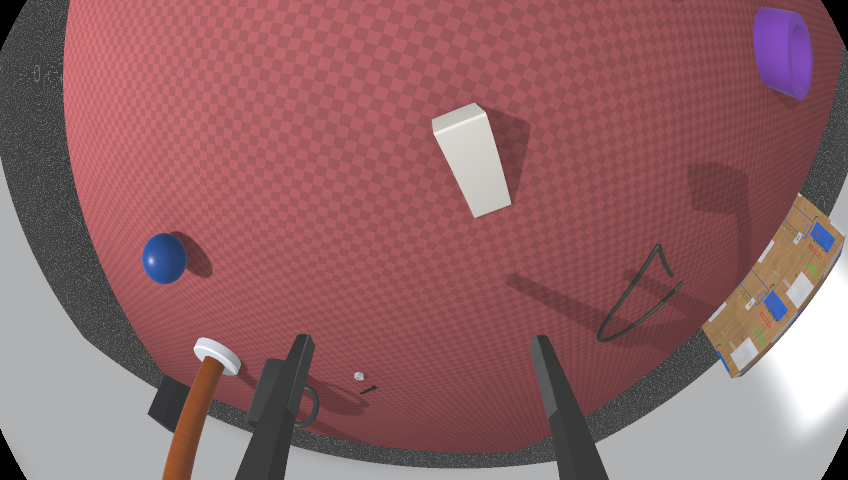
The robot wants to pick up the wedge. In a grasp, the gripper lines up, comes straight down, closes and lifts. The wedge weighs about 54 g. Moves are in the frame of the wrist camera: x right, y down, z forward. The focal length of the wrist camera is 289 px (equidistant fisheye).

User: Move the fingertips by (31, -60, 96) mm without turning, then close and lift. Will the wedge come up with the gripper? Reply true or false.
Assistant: false

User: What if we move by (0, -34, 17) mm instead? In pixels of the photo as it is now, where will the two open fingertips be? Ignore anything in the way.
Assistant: (321, 265) and (523, 266)

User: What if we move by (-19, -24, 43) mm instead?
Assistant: (308, 278) and (478, 281)

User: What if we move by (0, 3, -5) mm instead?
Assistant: (309, 350) and (535, 350)

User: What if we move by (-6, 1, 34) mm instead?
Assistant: (324, 322) and (502, 324)

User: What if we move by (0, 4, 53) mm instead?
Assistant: (342, 319) and (503, 319)

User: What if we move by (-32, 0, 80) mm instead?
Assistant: (312, 302) and (451, 306)

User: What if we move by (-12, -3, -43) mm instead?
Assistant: (241, 364) and (544, 375)

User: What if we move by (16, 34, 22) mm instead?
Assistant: (359, 384) and (539, 379)
